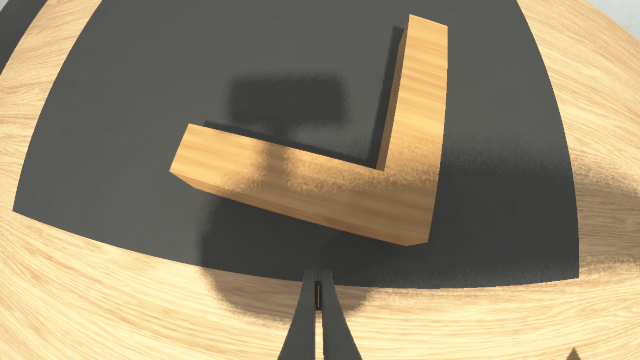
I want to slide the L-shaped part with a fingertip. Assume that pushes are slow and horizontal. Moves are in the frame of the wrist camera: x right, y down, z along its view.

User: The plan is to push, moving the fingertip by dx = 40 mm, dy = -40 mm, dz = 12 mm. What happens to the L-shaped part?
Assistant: It slides, and turns counterclockwise by about 15° (seen from above).

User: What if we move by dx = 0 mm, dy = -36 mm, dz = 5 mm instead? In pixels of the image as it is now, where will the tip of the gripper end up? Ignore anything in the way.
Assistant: [317, 212]

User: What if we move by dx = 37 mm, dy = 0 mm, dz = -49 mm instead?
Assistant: [417, 323]
